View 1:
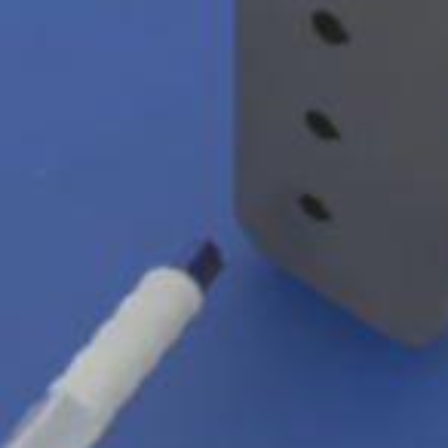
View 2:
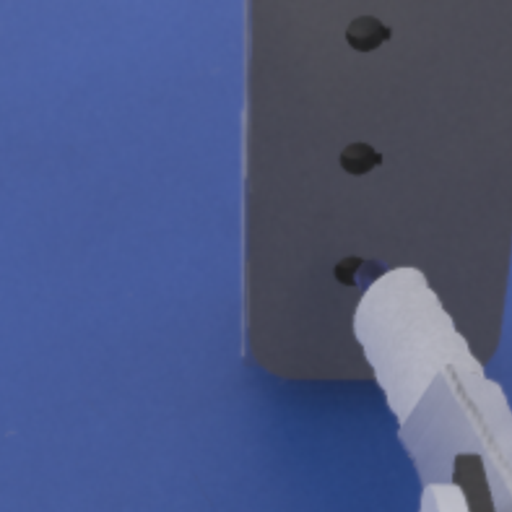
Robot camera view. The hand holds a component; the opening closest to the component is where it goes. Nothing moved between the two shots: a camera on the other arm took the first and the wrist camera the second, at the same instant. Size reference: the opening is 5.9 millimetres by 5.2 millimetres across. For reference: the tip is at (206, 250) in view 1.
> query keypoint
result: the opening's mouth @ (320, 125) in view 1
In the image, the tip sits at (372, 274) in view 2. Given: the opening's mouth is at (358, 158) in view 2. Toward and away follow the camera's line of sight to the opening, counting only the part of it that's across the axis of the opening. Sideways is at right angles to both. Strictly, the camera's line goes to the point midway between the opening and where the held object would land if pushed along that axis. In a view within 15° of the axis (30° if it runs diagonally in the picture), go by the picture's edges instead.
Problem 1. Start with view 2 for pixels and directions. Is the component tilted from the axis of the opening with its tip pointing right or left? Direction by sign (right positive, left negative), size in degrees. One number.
-9

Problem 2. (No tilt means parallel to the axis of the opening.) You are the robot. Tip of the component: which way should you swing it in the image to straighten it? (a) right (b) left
a

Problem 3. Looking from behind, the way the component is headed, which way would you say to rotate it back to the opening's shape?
Counterclockwise.

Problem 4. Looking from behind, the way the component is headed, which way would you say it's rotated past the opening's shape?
Clockwise.

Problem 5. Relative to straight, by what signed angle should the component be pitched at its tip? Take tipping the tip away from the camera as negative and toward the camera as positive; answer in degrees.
+4°

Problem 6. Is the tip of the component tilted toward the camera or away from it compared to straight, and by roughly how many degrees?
Away from the camera, 4°

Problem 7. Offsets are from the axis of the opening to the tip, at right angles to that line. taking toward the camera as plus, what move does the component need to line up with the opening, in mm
+3.5 mm

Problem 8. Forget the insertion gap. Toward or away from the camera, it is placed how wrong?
Too far away from the camera
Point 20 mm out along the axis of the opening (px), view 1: (226, 217)
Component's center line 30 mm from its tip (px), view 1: (72, 413)
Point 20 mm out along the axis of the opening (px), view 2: (372, 234)
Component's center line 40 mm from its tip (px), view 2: (478, 466)
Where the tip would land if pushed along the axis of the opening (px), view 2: (355, 181)
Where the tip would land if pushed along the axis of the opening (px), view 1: (317, 141)
